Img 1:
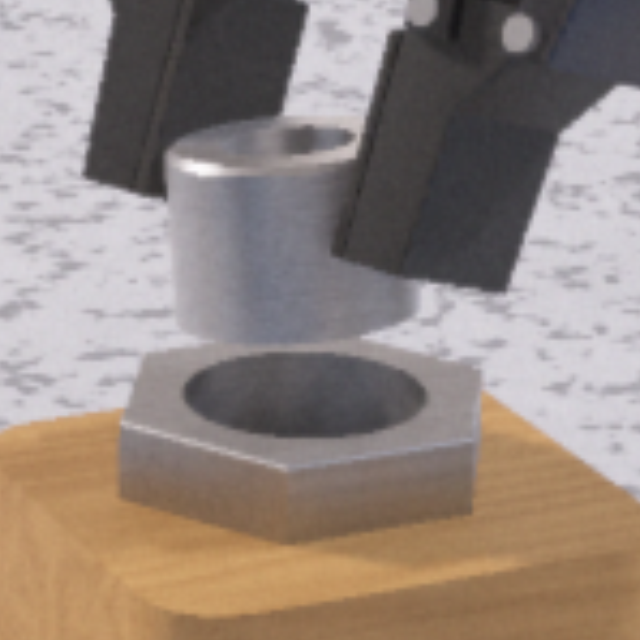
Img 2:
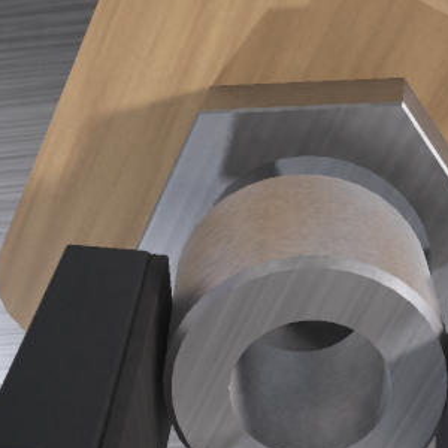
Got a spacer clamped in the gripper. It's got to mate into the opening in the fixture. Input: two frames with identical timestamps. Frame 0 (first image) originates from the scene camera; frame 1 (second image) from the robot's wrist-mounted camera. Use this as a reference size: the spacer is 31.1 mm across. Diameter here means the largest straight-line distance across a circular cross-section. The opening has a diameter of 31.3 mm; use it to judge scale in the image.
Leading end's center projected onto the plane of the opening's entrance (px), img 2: [310, 251]
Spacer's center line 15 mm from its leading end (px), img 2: [307, 355]
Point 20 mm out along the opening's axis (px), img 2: [300, 343]
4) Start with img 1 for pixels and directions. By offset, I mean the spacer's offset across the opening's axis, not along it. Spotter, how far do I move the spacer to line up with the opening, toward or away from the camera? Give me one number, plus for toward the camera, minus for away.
-2.1 mm
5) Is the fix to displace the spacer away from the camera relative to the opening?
Yes
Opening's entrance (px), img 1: [305, 394]
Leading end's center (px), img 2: [302, 292]
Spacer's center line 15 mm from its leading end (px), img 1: [291, 196]
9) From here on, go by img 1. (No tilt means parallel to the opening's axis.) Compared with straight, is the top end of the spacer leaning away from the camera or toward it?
Away
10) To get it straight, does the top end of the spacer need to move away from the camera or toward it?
Toward
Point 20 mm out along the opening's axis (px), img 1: [310, 244]
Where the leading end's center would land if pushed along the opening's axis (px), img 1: [295, 399]
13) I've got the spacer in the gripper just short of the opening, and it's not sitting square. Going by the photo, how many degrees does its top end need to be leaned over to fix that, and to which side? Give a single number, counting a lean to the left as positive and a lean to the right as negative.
-5°
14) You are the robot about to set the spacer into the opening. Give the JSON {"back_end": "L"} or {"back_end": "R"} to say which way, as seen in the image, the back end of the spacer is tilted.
{"back_end": "L"}
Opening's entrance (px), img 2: [313, 267]
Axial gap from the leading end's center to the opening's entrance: 11.7 mm
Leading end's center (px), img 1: [298, 312]
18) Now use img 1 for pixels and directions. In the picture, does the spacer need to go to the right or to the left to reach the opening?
It needs to go to the right.
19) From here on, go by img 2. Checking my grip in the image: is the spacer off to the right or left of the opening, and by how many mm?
Left, 0.8 mm
